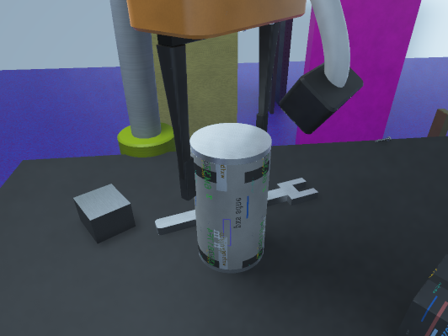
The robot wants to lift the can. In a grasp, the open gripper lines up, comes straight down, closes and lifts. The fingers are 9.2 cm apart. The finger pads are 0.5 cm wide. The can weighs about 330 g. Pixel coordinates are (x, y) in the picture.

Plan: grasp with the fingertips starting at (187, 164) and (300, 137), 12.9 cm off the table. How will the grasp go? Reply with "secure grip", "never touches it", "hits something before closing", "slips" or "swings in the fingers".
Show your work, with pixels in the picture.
Way in: clear.
Between the pads: nothing. They close 0.7 cm short of it.
Answer: never touches it
